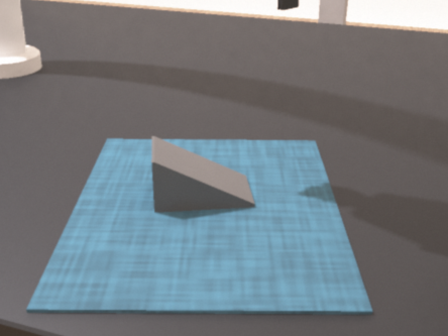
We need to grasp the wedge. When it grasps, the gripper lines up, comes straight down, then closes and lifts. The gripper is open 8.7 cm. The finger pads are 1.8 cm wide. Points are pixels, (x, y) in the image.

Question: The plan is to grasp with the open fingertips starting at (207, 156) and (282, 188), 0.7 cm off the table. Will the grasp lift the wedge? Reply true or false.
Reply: false
